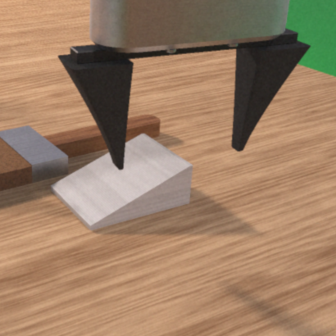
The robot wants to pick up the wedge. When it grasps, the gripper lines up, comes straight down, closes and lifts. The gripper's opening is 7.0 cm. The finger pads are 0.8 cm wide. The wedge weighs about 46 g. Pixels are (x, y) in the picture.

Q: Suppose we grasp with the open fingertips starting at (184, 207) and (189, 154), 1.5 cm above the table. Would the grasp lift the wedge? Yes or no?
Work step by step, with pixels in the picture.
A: Way in: clear.
The fingers overlap it by 1.0 cm from their tips.
They meet a corner or a slope.
That's too steep for friction to hold.
Answer: No
